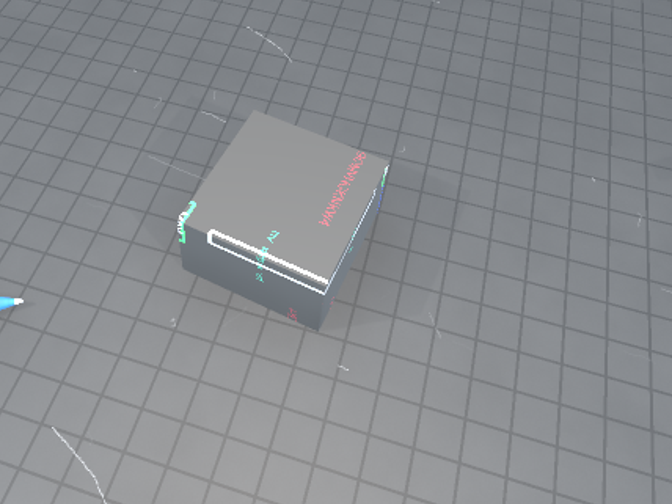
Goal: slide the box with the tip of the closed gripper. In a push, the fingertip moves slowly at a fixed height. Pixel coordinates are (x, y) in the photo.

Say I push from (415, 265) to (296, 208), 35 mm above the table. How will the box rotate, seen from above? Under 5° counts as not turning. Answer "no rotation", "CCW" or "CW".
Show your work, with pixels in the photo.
In the photo, it goes mostly left.
The center of mass is at (284, 215). Projected to the push's height, it's at (285, 202).
The push's line passes through the center of mass.
Pushing left, through the center of mass, slides it with almost no turn.
Answer: no rotation
